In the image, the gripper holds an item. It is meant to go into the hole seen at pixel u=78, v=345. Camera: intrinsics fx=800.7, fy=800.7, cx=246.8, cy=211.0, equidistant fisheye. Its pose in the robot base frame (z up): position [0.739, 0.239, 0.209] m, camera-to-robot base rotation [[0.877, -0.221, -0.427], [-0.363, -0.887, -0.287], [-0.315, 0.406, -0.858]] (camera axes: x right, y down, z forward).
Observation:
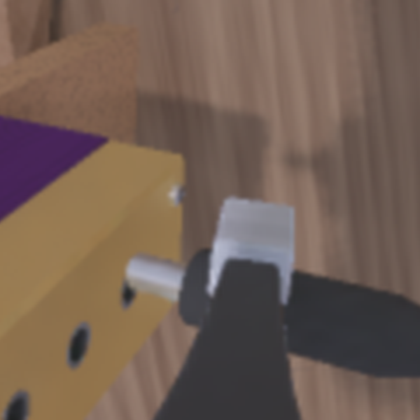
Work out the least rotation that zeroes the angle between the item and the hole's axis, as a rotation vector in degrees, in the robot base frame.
[3, 7, -4]

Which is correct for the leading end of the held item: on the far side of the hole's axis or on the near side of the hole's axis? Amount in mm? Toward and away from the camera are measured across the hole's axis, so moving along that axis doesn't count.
Near side, 5.0 mm

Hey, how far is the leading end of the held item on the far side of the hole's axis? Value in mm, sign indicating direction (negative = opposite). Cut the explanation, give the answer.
-5.0

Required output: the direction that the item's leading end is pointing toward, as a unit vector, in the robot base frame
[-0.91, 0.39, -0.13]

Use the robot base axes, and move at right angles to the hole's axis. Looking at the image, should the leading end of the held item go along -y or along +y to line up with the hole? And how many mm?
-y, 12.1 mm

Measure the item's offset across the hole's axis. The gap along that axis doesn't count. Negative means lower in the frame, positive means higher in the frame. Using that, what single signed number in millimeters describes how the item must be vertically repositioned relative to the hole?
-13.4 mm

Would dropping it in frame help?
Yes

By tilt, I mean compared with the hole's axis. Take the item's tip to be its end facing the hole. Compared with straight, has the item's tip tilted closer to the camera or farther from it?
Farther from the camera.
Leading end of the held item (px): (132, 269)
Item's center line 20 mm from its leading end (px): (255, 302)
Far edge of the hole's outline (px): (86, 346)
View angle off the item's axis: 60°
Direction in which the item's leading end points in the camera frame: [-0.90, -0.20, 0.39]
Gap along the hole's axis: 7.3 mm
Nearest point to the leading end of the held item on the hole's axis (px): (120, 358)
